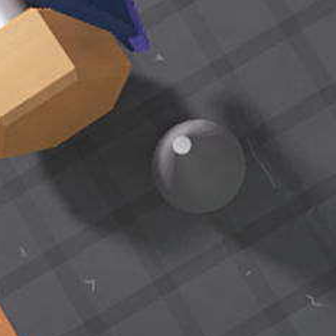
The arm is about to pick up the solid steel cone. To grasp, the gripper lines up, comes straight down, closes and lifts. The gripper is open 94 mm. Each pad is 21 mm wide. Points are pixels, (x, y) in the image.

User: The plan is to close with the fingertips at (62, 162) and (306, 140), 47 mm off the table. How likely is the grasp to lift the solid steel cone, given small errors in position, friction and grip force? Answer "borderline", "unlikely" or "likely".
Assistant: likely
